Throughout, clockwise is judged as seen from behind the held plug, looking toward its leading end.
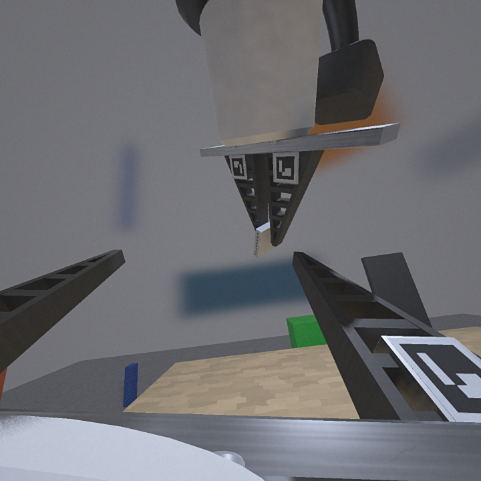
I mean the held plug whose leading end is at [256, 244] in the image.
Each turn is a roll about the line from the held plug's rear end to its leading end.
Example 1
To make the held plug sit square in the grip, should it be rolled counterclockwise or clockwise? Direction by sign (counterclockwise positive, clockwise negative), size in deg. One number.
-13
